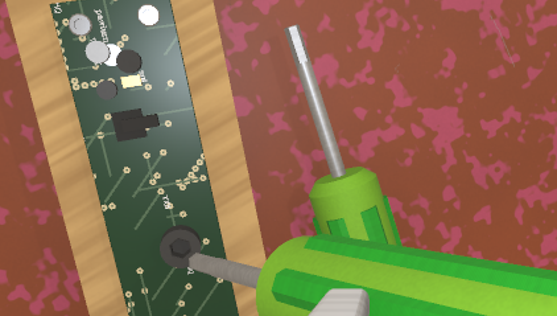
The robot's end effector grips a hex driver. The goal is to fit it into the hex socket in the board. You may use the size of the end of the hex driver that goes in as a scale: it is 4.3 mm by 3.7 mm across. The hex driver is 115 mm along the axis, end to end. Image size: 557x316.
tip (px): (196, 261)
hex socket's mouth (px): (180, 249)
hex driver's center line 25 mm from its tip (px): (249, 276)
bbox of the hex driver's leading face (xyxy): [188, 253, 204, 270]
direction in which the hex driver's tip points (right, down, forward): [-0.64, -0.10, 0.76]
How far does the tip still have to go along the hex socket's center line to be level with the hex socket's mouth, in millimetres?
Unclear when looking along the axis: probably 7 to 28 mm. A side view would help.
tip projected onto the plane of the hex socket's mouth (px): (196, 250)
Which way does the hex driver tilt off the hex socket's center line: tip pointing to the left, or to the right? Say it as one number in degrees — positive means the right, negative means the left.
-25
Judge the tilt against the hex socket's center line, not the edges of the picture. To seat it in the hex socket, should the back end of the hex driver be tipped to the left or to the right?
left
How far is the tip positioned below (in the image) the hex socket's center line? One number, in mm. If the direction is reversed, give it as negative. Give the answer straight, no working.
+0.7
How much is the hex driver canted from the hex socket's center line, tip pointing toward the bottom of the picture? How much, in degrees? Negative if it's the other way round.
+4
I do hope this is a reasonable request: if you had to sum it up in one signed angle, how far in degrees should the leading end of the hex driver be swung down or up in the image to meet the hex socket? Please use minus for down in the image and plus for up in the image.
+4°
